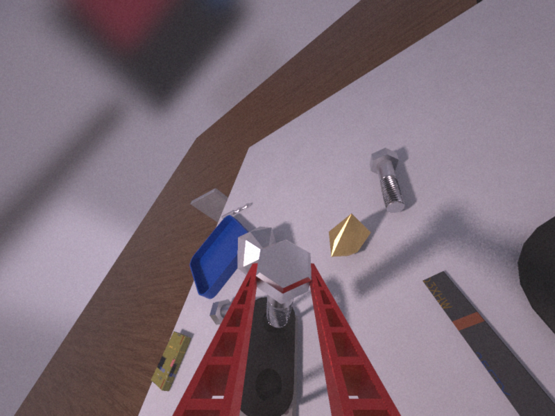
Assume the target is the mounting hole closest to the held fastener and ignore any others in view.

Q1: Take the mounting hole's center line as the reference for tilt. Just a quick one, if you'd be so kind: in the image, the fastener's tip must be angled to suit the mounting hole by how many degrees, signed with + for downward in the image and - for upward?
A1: -3°
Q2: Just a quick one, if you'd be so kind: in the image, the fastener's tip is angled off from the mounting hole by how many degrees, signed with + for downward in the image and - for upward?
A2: +3°
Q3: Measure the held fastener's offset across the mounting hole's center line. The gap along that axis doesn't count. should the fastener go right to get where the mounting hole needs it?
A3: no
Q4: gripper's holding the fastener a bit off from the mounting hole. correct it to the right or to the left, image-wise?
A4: to the left
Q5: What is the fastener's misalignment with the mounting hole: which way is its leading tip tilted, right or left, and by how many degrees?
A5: Left, 2 degrees
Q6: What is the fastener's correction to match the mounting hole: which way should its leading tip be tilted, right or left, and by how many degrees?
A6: Right, 2 degrees
